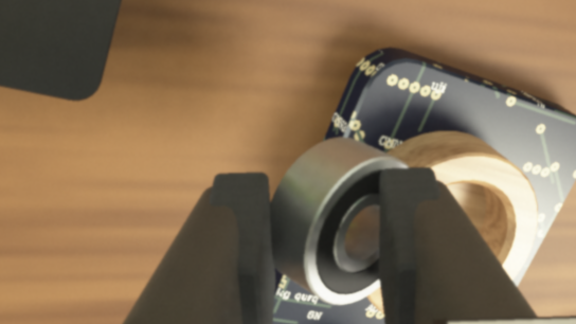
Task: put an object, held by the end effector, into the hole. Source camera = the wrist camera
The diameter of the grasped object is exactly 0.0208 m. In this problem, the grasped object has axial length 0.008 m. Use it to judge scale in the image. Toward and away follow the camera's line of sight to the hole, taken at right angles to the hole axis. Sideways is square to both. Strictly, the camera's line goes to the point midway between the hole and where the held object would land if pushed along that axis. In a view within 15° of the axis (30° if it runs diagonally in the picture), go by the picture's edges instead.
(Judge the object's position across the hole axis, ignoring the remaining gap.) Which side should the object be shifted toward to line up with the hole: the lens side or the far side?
the far side

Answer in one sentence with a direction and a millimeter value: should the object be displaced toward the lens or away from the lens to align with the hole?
It should be displaced 26.3 mm away from the lens.

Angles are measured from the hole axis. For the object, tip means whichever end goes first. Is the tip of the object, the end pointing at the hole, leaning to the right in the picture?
No

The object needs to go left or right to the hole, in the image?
Right

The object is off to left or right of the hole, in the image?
Left

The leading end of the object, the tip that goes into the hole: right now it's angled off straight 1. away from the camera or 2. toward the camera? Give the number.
2

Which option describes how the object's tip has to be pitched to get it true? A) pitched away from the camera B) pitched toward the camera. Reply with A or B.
A
